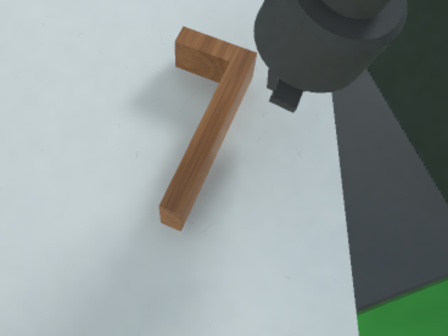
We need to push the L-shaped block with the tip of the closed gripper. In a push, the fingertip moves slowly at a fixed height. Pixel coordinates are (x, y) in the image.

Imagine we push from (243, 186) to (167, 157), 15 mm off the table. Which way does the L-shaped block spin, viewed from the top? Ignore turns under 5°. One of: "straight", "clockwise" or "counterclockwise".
clockwise
